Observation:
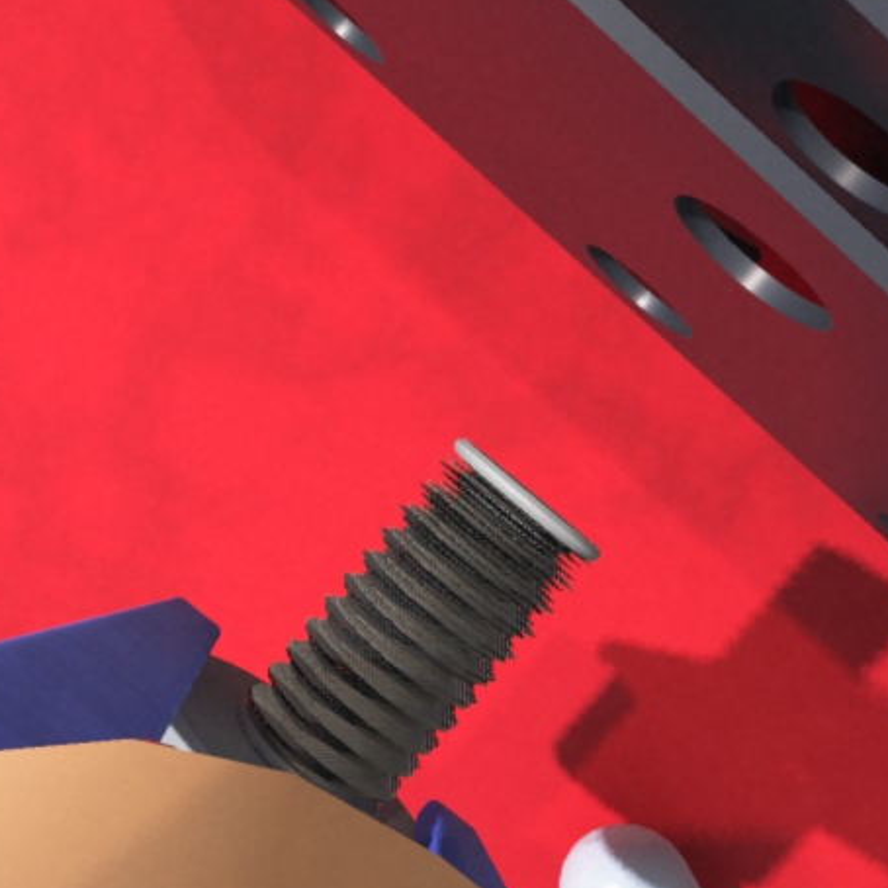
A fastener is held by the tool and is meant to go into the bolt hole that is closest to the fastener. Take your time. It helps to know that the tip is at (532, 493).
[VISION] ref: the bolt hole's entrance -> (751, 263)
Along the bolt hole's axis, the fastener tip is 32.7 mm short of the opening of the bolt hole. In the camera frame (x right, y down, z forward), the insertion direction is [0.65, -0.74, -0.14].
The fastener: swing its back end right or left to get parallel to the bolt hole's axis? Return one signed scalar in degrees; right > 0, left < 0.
-2
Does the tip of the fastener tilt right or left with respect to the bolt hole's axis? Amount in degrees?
2° left
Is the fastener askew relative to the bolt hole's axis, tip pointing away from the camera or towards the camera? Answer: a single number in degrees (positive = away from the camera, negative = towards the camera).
-1
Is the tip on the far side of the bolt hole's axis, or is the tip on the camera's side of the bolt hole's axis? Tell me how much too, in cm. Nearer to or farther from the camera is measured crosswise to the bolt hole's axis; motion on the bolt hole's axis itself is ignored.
0.5 cm to the camera's side
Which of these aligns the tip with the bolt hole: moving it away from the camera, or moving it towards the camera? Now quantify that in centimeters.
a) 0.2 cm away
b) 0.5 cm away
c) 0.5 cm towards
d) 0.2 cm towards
b
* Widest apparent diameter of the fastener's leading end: 174 px
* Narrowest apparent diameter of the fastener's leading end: 3 px
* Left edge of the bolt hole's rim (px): (674, 198)
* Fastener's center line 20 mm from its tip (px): (410, 638)
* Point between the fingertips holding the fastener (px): (319, 725)
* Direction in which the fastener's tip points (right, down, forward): [0.63, -0.76, -0.15]
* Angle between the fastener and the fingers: 90°
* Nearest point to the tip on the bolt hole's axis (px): (538, 498)
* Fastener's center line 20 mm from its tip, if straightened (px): (405, 634)
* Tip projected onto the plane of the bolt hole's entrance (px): (751, 250)
